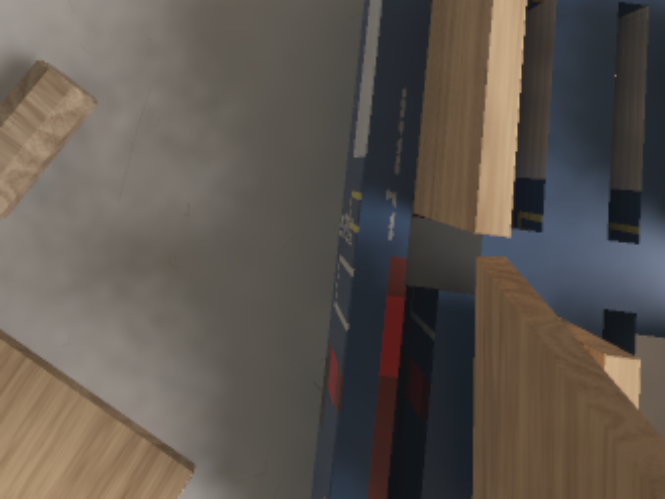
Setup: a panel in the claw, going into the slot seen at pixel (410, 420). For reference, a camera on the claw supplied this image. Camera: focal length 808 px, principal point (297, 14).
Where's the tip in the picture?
(488, 390)
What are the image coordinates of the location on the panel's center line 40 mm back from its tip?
(542, 494)
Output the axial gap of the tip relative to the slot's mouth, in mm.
16.0 mm
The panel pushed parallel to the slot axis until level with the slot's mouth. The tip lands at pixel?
(471, 372)
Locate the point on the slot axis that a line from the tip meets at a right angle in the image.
(423, 442)
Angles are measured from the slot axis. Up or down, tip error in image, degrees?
Up 11°
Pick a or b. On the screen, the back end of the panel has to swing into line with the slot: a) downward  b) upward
b
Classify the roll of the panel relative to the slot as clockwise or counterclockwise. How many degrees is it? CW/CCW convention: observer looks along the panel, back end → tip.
Counterclockwise, 6 deg
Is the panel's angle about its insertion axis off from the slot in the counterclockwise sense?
Yes.
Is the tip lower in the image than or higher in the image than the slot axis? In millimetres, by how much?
Higher, 11.0 mm
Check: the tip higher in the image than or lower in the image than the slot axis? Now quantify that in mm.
Higher, 11.0 mm
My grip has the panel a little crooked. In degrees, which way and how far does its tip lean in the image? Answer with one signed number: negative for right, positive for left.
-2°
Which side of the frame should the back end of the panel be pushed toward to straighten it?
Right
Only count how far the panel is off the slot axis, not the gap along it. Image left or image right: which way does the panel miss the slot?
Image right
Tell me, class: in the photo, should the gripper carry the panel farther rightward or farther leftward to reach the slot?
It should carry it farther leftward.
